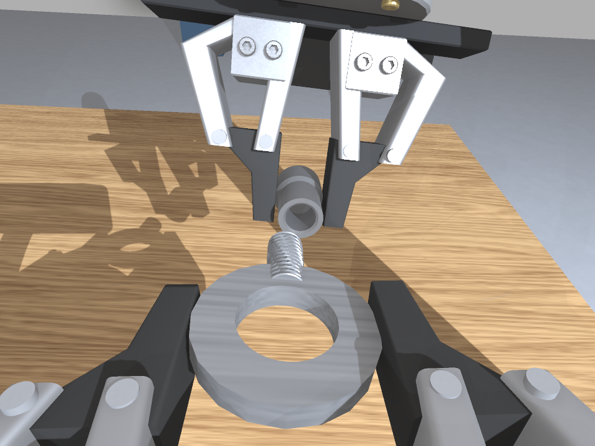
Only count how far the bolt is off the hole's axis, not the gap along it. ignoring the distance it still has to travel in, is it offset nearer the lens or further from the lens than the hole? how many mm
nearer the lens, 3.1 mm
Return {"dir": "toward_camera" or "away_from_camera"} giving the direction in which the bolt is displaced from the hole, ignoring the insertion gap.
{"dir": "toward_camera"}
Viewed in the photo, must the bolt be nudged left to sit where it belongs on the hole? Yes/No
No
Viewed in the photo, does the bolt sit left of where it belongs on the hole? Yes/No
Yes
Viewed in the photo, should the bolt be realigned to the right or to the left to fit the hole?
Right
